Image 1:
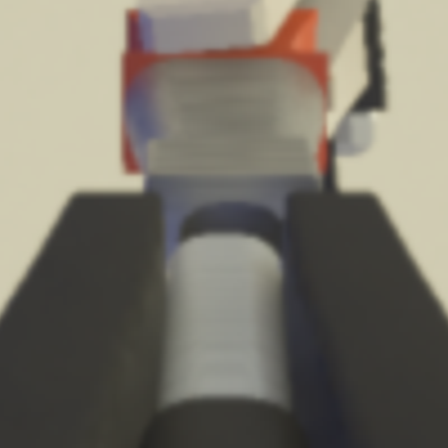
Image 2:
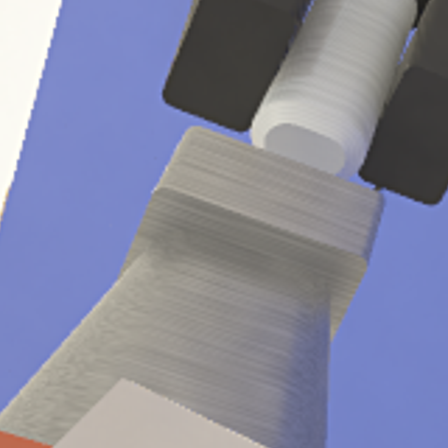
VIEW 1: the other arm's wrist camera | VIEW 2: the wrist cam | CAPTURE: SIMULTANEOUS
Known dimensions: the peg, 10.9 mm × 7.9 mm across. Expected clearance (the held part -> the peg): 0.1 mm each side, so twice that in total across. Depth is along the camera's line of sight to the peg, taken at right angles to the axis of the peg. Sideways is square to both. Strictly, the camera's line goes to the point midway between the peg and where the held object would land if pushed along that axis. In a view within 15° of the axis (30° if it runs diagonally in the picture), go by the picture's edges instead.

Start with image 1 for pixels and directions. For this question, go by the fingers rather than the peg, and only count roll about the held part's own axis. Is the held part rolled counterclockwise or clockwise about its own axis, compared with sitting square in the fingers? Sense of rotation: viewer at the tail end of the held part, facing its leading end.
counterclockwise
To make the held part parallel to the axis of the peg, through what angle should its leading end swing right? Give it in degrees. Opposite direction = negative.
-1.1
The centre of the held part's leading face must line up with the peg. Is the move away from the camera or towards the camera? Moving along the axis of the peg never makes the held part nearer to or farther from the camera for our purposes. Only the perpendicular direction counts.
towards
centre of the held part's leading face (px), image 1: (232, 239)
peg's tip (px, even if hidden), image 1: (223, 267)
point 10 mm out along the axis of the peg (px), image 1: (223, 228)
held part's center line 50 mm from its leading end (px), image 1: (222, 90)
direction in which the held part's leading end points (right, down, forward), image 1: [0.02, 0.35, -0.93]
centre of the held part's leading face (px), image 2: (263, 222)
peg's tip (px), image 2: (304, 150)
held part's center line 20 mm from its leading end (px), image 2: (205, 365)
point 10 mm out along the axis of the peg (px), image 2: (280, 207)
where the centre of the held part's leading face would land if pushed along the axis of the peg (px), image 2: (290, 160)
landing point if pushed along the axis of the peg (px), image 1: (232, 282)
